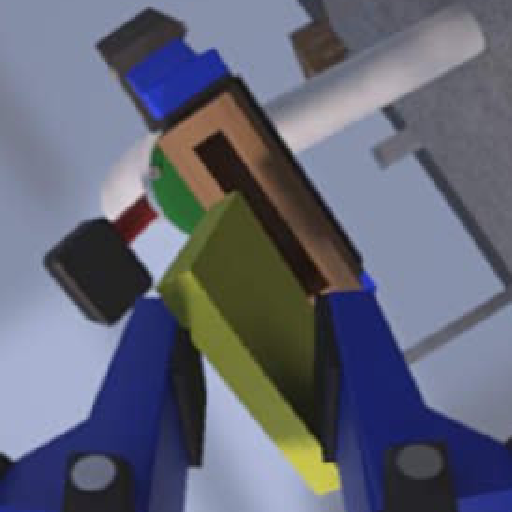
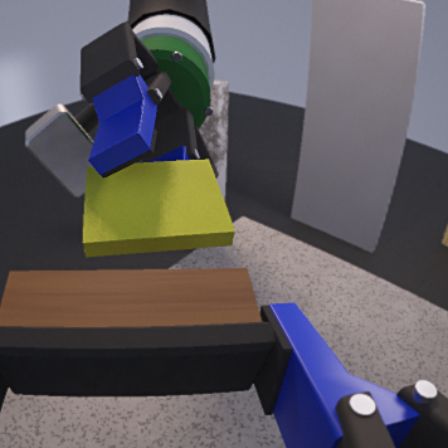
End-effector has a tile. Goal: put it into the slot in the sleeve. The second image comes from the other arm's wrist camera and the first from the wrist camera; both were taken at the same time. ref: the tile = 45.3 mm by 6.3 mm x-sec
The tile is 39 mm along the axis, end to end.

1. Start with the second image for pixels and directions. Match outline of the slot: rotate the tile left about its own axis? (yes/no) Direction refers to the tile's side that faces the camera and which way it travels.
No
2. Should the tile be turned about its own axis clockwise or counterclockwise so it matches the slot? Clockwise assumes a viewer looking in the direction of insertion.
Counterclockwise
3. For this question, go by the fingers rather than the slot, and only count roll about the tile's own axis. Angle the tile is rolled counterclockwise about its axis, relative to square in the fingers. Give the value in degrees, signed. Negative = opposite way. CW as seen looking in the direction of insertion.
+30.3
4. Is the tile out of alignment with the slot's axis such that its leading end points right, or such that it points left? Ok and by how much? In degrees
3.3 deg right
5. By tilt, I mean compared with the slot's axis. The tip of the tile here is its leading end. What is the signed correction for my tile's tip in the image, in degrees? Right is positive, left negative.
-3.3°
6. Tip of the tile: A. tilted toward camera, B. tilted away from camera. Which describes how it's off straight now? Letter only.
B
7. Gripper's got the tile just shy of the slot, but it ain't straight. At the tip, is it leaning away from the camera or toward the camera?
Away
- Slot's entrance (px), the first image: [263, 219]
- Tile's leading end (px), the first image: [283, 286]
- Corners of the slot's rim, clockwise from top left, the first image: [191, 148], [220, 128], [331, 285], [303, 301]
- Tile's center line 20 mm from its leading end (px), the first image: [273, 335]
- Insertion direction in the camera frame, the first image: [-0.01, -0.33, 0.94]
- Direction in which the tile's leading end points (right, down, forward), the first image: [0.06, -0.31, 0.95]
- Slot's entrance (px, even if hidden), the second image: [128, 296]
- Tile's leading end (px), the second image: [160, 244]
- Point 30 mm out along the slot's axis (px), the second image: [129, 221]
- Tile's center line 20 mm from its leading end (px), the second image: [153, 201]
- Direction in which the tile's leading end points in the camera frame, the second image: [0.11, 0.74, -0.66]
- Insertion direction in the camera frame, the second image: [0.05, 0.71, -0.70]
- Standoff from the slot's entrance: 19 mm
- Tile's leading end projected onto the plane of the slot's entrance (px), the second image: [164, 294]
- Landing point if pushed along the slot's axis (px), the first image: [284, 250]
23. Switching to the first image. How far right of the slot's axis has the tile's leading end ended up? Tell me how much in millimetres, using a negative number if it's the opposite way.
+6
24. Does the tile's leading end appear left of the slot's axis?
No
